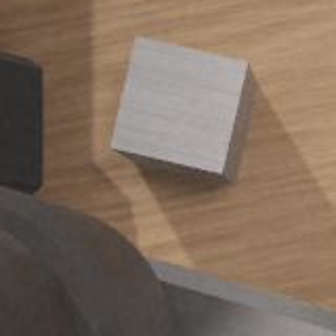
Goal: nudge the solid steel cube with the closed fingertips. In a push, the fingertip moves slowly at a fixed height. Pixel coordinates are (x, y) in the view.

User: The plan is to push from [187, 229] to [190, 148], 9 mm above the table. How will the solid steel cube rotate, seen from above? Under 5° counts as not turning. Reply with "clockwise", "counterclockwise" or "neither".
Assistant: neither
